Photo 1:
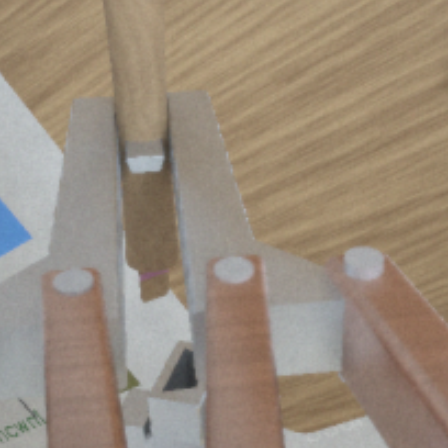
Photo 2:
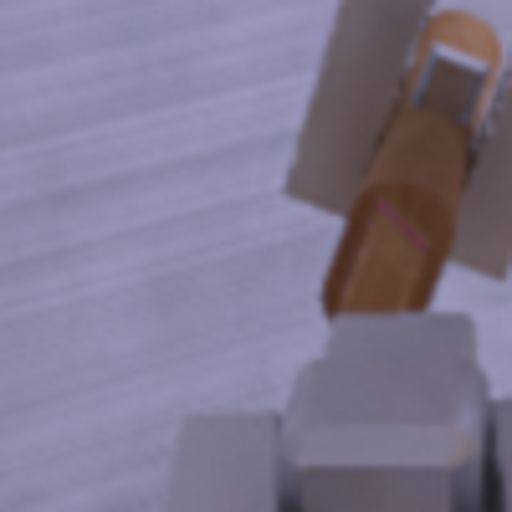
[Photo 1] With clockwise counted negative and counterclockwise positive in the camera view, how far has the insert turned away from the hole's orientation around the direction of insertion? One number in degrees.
+23°
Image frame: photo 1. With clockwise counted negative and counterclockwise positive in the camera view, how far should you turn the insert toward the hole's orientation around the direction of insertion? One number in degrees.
-23°
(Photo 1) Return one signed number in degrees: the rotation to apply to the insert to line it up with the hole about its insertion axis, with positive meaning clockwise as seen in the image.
23
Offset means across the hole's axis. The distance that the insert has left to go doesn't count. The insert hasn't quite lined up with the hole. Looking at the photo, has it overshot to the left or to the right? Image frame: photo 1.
It has overshot to the left.
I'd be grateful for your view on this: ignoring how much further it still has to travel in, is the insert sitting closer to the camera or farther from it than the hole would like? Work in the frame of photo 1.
farther
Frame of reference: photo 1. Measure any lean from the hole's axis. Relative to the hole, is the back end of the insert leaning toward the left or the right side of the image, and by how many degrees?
Toward the right side, 2 degrees
